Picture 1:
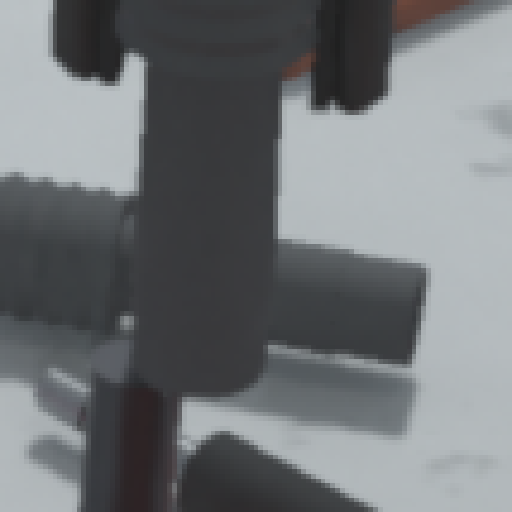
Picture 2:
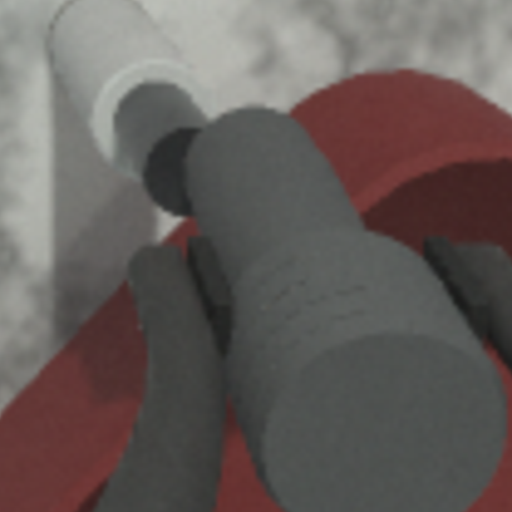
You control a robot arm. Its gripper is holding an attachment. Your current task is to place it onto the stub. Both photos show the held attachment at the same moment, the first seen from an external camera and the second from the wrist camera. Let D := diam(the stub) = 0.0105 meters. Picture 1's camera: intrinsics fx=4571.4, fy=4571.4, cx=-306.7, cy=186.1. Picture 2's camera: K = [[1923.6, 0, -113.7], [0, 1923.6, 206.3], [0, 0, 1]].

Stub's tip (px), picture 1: (138,362)
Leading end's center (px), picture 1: (198,361)
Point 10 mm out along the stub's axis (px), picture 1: (145,282)
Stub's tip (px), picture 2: (190,172)
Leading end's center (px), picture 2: (249,168)
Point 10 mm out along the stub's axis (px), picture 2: (207,196)
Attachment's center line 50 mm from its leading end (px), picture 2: (350,373)
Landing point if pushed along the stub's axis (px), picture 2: (248,166)
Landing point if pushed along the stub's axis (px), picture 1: (197,368)

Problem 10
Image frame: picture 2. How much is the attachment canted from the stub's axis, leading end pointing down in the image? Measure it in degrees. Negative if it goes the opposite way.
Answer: -6

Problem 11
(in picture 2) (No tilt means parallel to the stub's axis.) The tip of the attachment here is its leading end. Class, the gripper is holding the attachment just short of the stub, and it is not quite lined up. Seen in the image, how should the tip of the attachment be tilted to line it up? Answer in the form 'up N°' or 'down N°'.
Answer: down 6°

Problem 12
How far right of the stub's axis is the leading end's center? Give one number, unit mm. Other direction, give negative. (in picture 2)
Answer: 6.4

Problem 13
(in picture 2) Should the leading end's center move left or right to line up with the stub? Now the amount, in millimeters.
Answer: Left, 6.4 mm

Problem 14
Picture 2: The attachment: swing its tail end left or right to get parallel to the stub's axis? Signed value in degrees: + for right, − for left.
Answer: 1

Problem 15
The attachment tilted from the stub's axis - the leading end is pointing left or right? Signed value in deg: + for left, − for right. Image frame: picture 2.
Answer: -1

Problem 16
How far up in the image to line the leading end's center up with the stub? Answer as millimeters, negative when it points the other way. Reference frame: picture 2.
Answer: -0.7

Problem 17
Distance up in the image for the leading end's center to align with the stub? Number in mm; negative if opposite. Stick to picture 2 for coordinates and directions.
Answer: -0.7
